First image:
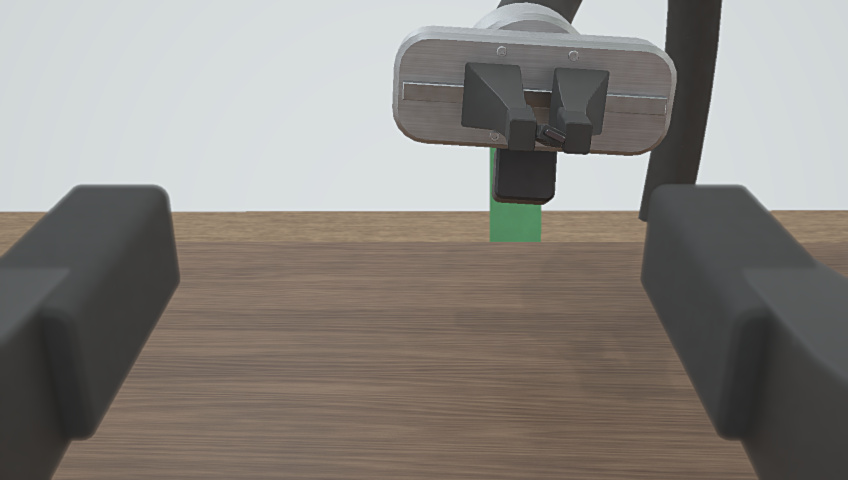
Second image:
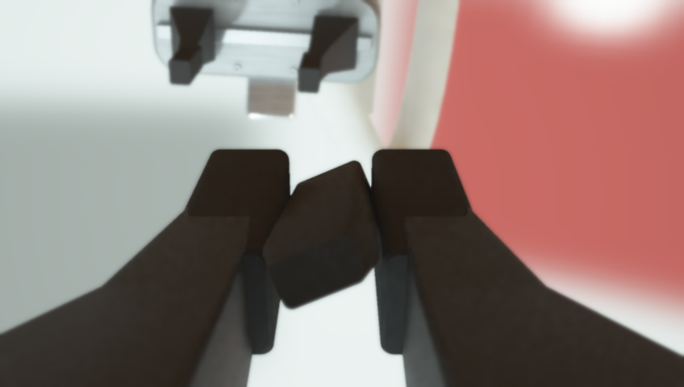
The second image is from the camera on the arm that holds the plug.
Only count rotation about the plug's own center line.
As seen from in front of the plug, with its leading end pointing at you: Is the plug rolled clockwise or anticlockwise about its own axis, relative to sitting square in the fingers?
clockwise
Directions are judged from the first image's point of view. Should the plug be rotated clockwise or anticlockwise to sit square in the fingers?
anticlockwise
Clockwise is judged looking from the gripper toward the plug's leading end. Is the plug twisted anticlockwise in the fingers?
yes
